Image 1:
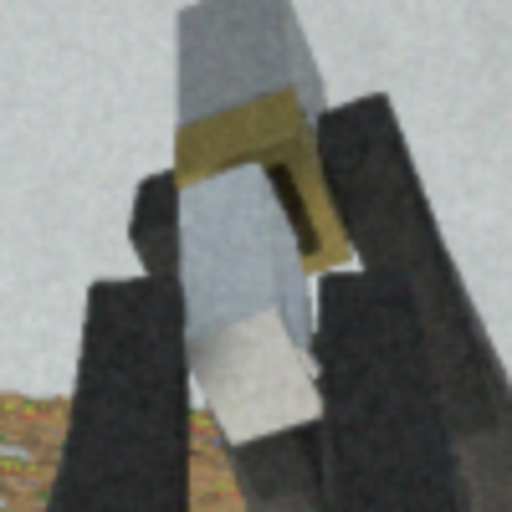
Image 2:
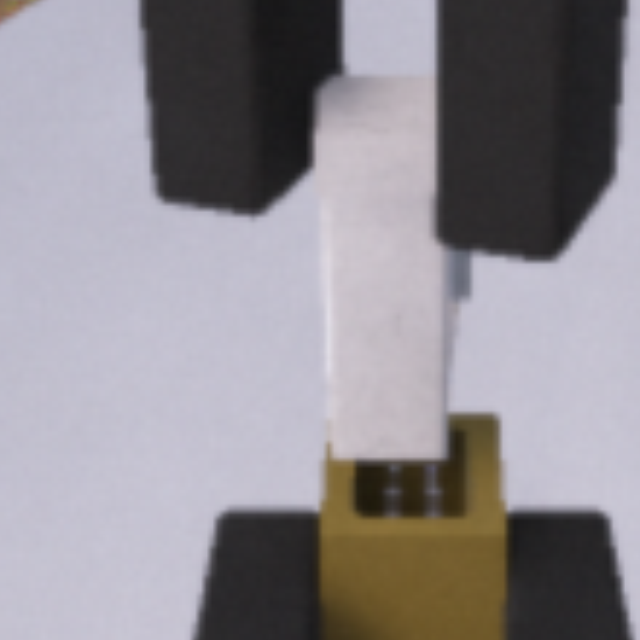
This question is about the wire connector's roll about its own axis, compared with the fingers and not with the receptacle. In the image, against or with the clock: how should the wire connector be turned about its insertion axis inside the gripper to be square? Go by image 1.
with the clock
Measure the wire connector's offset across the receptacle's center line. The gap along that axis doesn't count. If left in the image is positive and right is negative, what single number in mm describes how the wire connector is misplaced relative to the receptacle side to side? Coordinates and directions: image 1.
+2.6 mm
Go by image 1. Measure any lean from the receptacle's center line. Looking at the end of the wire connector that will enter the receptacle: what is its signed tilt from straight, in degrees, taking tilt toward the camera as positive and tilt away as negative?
4°
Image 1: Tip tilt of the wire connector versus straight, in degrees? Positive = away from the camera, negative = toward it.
-4°
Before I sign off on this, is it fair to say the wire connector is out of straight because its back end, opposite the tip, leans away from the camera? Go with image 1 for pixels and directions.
Yes
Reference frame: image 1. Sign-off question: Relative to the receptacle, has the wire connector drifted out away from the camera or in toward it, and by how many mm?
In toward the camera, 2.3 mm
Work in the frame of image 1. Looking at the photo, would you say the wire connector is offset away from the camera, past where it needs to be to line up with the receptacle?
No
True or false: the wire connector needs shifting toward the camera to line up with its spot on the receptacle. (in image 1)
False
